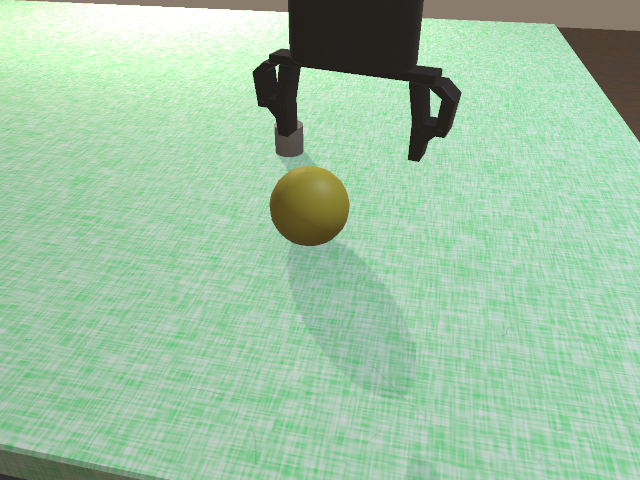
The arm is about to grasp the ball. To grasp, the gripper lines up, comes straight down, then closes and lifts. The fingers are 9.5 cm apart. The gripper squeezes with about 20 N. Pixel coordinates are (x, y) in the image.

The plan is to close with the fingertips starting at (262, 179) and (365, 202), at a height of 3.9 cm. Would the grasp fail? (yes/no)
no
